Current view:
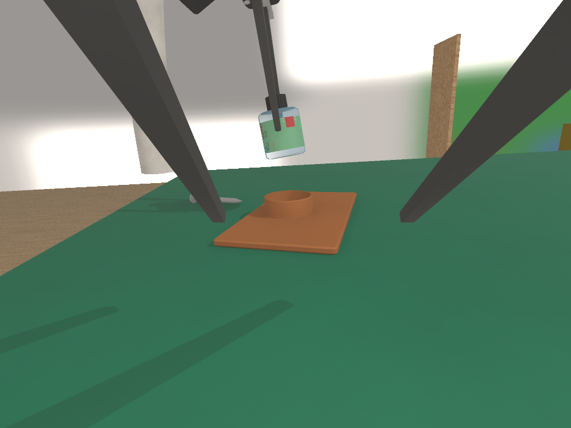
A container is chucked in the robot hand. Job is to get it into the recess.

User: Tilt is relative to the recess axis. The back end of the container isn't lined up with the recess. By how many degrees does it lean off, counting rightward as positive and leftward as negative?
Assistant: -8°

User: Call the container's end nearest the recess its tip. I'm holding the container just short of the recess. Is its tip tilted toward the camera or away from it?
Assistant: Toward the camera.

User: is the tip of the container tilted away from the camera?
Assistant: no

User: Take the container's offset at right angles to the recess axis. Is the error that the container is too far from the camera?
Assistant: Yes
